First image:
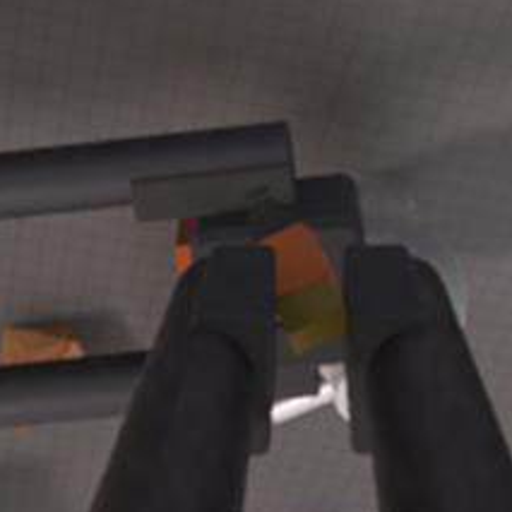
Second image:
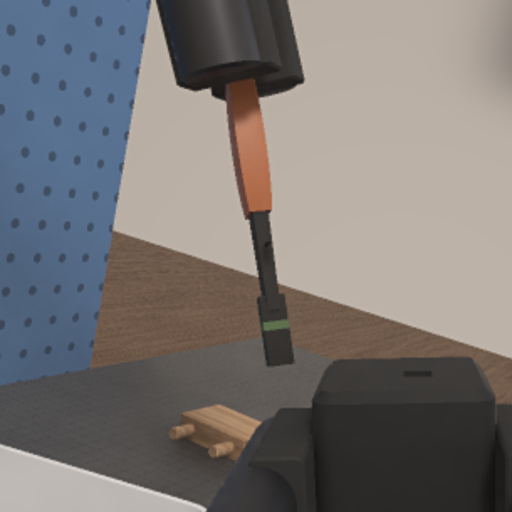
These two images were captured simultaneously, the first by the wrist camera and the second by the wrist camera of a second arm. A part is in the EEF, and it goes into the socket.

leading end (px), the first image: (259, 199)
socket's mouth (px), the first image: (279, 315)
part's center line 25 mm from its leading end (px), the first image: (276, 236)
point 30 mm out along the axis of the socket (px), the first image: (278, 395)
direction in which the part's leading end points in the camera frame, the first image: [-0.16, -0.27, 0.95]
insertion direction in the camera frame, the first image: [-0.02, -0.40, 0.92]
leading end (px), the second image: (280, 365)
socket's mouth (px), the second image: (417, 373)
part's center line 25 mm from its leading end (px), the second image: (262, 241)
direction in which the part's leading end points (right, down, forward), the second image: [0.14, 0.99, 0.05]
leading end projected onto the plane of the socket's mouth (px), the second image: (281, 377)
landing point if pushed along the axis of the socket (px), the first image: (259, 194)
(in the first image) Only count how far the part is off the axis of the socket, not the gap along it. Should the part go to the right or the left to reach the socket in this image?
The right
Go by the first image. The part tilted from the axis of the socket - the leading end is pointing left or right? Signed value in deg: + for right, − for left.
-8
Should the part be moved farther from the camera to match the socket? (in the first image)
Yes
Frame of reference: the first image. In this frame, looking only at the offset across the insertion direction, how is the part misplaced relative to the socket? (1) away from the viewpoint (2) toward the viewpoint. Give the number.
2
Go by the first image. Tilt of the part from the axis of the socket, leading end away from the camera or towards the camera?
away
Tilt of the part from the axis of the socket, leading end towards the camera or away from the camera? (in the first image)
away
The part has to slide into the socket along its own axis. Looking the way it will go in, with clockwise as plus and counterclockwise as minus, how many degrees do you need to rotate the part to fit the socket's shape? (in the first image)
+17°
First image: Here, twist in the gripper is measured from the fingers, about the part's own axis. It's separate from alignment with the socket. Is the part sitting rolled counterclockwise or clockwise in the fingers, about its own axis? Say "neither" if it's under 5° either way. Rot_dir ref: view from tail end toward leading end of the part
counterclockwise
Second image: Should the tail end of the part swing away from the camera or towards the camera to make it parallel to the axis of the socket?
towards
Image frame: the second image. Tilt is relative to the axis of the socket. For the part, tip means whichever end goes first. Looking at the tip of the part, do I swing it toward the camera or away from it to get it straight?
Away
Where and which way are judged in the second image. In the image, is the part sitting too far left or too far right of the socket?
Left
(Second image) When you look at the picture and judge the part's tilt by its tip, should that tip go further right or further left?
The tip should go further left.
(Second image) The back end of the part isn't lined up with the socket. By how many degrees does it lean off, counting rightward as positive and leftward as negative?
-6°
